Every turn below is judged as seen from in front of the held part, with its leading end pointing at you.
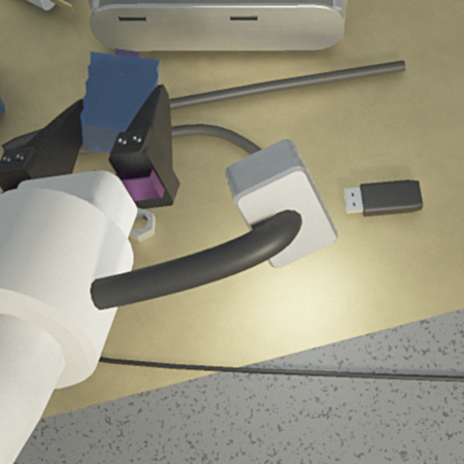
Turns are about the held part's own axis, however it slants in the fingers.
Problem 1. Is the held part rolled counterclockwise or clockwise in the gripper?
counterclockwise
